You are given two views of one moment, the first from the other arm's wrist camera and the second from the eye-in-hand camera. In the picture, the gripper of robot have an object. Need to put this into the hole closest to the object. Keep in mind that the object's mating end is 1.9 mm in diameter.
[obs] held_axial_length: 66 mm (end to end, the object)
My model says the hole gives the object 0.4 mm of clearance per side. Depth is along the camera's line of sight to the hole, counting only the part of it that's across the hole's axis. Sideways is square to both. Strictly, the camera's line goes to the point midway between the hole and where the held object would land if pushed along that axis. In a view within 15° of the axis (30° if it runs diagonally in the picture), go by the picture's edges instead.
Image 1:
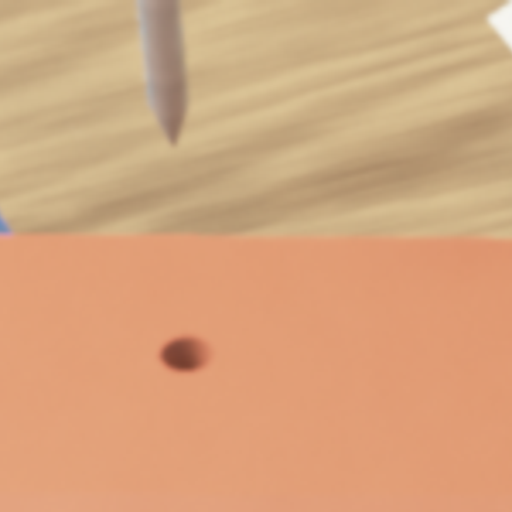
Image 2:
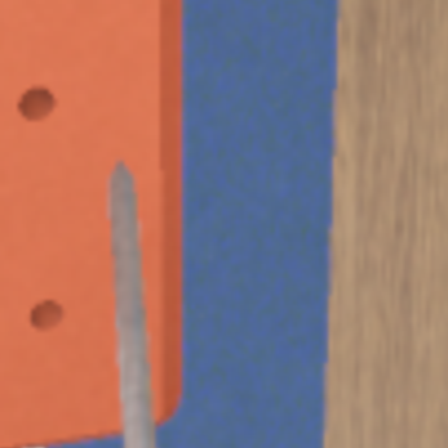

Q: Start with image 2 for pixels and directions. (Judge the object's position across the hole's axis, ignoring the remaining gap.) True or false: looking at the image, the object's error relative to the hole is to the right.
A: True

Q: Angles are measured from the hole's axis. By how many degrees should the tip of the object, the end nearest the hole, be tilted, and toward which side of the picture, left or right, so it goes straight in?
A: 12° to the left

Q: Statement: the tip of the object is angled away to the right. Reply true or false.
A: true
